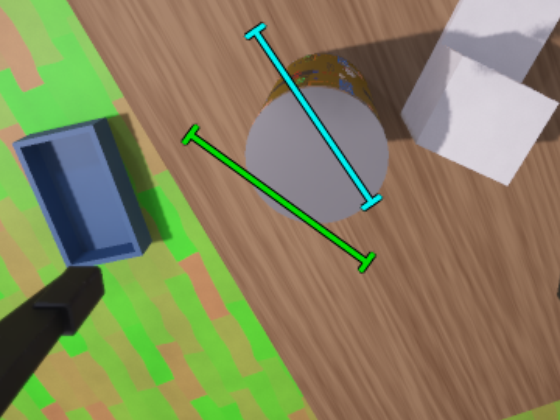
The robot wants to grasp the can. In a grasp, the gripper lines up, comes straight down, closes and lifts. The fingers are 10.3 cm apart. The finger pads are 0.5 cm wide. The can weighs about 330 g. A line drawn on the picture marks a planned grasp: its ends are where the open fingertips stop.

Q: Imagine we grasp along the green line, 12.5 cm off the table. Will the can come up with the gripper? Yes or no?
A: No
